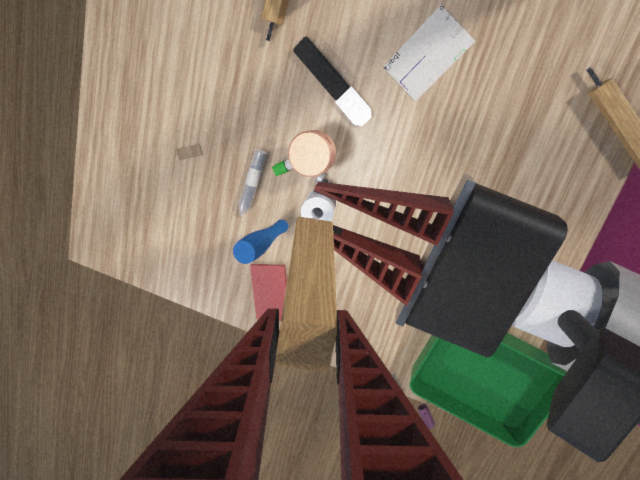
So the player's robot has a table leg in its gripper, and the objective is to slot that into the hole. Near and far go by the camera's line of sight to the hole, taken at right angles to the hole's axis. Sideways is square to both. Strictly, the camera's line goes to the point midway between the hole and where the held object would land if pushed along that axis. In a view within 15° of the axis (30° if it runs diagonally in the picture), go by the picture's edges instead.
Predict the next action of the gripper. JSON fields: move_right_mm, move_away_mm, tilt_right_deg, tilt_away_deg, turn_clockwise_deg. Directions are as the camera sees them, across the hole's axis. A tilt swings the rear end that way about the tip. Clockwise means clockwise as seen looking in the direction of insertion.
{"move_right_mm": 0.3, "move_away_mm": -2.1, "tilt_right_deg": -6, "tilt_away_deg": -1, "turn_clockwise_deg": 0}

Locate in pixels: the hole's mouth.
(317, 213)

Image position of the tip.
(313, 221)

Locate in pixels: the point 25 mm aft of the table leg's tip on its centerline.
(312, 238)

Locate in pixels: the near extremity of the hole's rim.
(319, 207)

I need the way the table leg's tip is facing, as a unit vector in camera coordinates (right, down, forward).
[0.01, -0.40, 0.92]

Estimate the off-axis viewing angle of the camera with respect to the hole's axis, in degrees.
18 deg

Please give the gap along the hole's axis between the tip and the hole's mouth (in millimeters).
12 mm

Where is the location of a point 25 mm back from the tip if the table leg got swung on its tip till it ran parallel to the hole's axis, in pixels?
(307, 235)

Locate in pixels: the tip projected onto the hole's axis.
(314, 218)

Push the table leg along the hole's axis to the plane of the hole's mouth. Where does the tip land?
(315, 216)
